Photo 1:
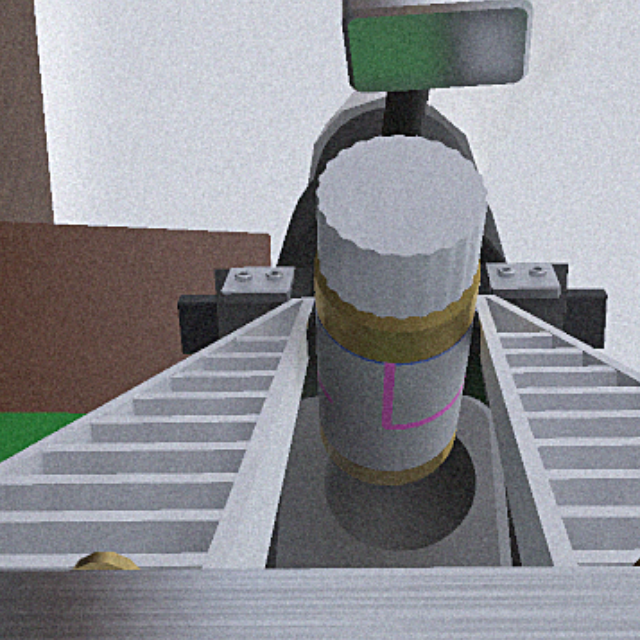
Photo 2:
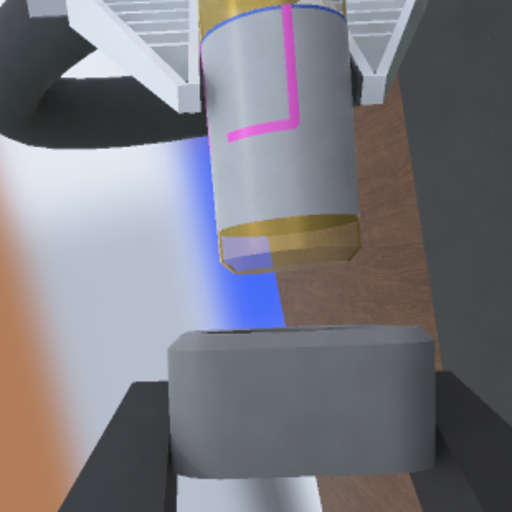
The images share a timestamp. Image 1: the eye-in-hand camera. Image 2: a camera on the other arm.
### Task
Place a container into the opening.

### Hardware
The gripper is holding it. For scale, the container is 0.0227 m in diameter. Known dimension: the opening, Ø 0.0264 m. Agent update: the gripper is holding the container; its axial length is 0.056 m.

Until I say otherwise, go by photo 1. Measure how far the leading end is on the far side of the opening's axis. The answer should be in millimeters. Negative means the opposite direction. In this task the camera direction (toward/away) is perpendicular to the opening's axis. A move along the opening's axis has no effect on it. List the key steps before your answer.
Photo 1: leading end at (387, 430), opening at (399, 478)
Photo 2: leading end at (290, 268), opening at (278, 330)
Let g be the gap along the axis, d the offset away from photo 1's camera, and s the offset to the right in photo 1
s ≈ -1.9 mm
In photo 1 it looks 8.0 mm out along the axis: 0.48 g + 0.88 d + 0.01 s = 8.0
In photo 2 it looks 10.0 mm out along the axis: 1.0 g - 0.02 d = 10.0
Solving: g = 10.1 mm, d = 3.6 mm
Final answer: 3.6
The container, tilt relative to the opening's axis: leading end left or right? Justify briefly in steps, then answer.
Leading end at (387, 430)
50 mm back along its center line: (399, 226)
If it were straight, that would be at (378, 228)
The difference has a component of 21.2 px right
At about 7.67 px/mm, that's 21.2 / 7.67 = 2.8 mm
Its back end leans asin(2.8 / 50) = 3° that way, so its leading end points left
Final answer: left
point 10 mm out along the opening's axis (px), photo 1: (399, 449)
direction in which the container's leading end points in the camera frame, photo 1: [-0.02, 0.66, 0.75]
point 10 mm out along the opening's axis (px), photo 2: (276, 270)
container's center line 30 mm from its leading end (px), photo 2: (276, 75)
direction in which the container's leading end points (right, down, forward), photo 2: [0.09, 0.99, 0.12]
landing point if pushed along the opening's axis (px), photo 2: (292, 330)
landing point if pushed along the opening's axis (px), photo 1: (388, 460)
